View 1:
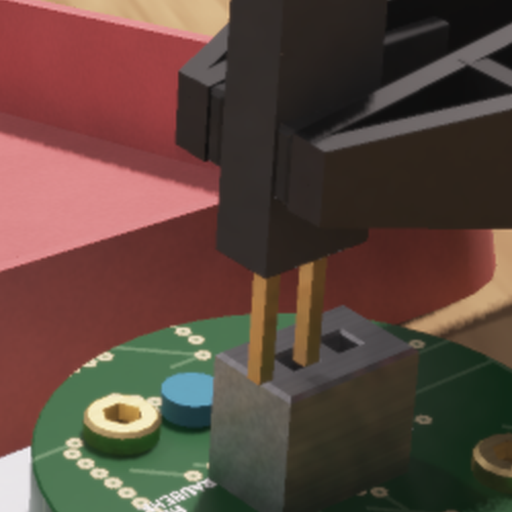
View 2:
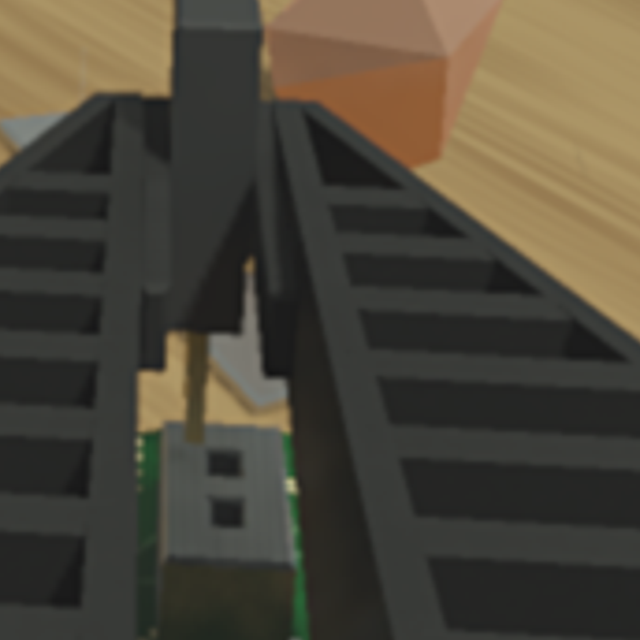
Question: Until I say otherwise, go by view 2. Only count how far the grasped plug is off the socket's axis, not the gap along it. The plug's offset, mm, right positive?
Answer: -2.9 mm

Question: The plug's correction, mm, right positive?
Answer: 2.9 mm

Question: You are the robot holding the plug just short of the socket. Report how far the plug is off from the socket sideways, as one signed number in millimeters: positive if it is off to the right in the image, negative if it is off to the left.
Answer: -2.9 mm

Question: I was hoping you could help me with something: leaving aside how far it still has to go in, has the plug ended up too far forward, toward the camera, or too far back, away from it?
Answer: back

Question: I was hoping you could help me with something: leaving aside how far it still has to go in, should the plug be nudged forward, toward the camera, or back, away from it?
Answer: forward
